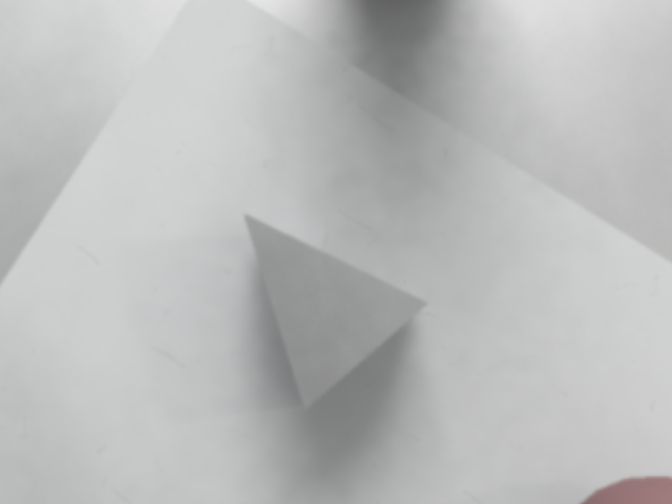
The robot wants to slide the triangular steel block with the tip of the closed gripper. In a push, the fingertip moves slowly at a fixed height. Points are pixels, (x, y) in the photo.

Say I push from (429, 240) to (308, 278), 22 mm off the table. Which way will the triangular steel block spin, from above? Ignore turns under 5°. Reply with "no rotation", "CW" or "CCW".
CCW
